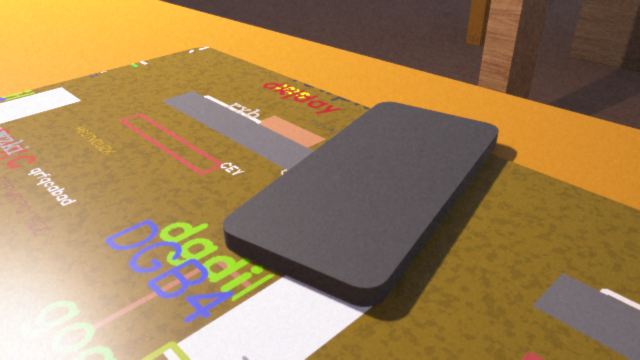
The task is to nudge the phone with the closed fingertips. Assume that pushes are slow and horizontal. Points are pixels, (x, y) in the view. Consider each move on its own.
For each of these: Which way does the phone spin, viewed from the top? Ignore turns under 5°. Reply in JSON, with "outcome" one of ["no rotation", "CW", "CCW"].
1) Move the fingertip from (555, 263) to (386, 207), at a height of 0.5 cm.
{"outcome": "CW"}
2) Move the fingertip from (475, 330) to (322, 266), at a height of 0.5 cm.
{"outcome": "CW"}
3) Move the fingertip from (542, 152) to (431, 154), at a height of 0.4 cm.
{"outcome": "CCW"}
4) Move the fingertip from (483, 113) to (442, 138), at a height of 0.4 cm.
{"outcome": "no rotation"}
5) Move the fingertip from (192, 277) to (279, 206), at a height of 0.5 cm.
{"outcome": "CW"}
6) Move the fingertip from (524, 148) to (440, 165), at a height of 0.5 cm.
{"outcome": "CCW"}
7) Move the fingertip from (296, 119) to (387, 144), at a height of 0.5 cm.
{"outcome": "CW"}
